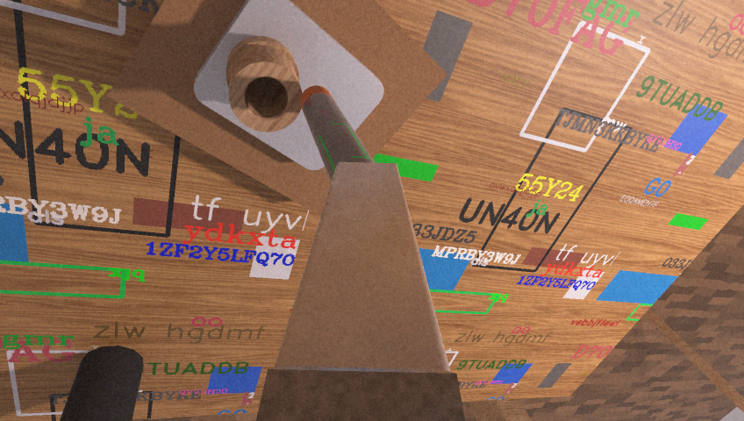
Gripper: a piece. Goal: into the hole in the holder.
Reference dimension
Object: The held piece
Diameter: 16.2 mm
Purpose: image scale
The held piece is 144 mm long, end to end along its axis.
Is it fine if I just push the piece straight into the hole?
Not yet. Tilt the piece's rear end 4 deg to the far side, pivoting on its leading end. Shift the piece 24 mm left and 6 mm to the near side. Then slide it straight in.
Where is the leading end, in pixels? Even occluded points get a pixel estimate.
(315, 101)
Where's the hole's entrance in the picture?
(266, 98)
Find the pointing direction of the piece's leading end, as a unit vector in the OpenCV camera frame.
[-0.25, -0.50, 0.83]
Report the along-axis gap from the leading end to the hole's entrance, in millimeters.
4 mm
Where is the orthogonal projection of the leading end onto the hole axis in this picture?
(267, 101)
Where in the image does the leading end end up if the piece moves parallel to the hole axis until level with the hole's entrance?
(314, 98)
